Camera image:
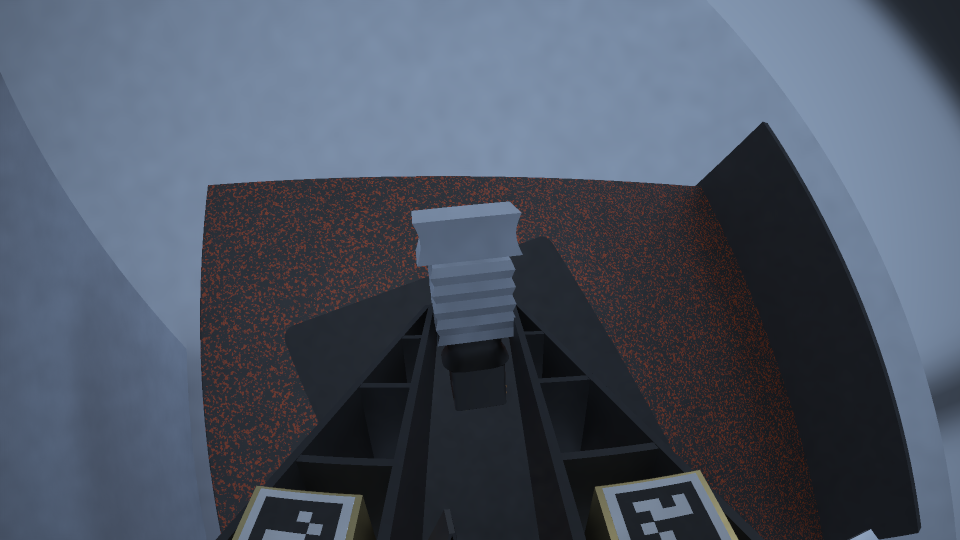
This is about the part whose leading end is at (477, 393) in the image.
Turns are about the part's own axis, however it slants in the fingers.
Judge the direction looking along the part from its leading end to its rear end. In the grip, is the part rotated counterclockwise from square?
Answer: no
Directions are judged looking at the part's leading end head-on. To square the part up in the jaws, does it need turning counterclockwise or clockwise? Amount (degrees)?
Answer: counterclockwise, 7°
